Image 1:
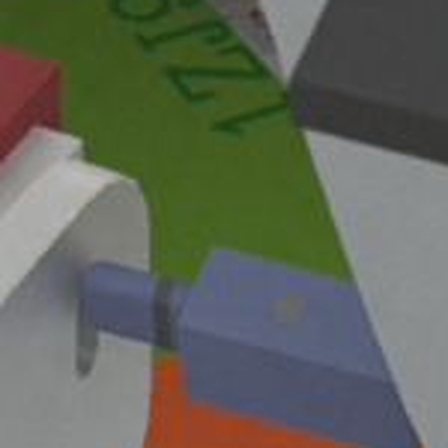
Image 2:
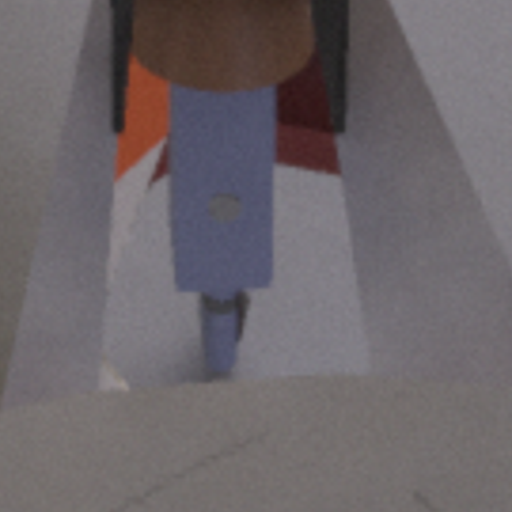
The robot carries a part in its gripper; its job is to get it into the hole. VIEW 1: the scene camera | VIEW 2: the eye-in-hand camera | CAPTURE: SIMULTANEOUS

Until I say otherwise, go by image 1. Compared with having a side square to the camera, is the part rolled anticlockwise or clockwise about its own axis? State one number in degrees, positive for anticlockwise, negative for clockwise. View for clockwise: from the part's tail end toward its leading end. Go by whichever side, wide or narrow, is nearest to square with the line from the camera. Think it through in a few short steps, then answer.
Across its leading end, its midline runs from (84,305) to (96,280)
Square to the camera, that would run from (86,307) to (95,277)
So it's rolled about 33° clockwise
Answer: -33
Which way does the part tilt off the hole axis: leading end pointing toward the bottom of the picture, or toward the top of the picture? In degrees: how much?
down, 3 degrees
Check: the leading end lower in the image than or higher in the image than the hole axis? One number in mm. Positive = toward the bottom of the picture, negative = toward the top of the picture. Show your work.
Leading end at (90,292), hole at (87,335)
Gap along the axis ≈ 0.5 mm
Pushed straight in, it lands at (86,291)
Its miss has a component of 41.4 px toward the top of the picture
Scale that way ≈ 9.85 px/mm
Offset = 41.4 / 9.85 = 4.2 mm
Answer: -4.2
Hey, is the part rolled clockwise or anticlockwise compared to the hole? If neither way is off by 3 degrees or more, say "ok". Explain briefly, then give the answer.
Across its leading end, its midline runs from (84,305) to (96,280)
Matched to the hole, that would run from (84,302) to (96,283)
So it's rolled about 15° anticlockwise
Answer: anticlockwise
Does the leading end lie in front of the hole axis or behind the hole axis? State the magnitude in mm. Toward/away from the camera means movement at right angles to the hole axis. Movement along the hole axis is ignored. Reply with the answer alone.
in front, 4.1 mm
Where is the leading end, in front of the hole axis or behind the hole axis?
in front
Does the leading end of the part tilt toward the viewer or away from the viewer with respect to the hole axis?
toward
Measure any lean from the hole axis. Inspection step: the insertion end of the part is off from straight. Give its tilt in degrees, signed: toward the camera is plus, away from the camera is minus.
6°
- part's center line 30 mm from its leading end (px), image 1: (368,368)
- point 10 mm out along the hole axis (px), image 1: (173,363)
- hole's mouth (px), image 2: (225,315)
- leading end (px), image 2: (218,345)
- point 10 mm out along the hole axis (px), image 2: (235,242)
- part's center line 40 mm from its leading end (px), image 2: (220,19)
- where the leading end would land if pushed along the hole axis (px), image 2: (217,349)
